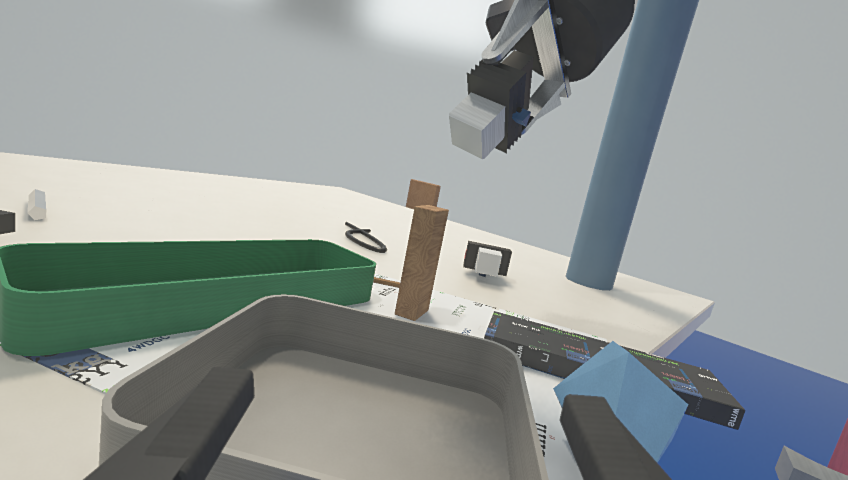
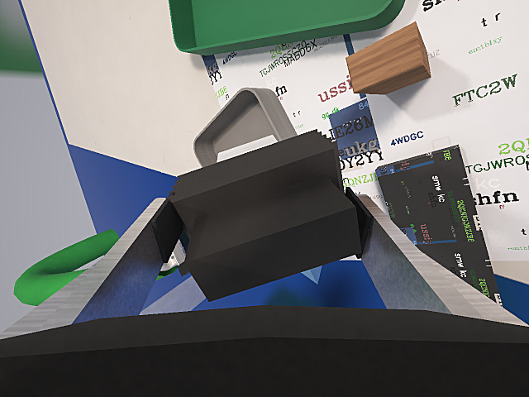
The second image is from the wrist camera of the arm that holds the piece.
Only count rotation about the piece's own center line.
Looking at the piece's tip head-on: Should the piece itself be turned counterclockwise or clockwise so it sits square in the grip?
Counterclockwise
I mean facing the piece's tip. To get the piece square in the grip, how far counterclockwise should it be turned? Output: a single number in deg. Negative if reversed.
16
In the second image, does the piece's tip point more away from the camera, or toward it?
Away
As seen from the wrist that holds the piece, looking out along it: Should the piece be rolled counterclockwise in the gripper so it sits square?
No
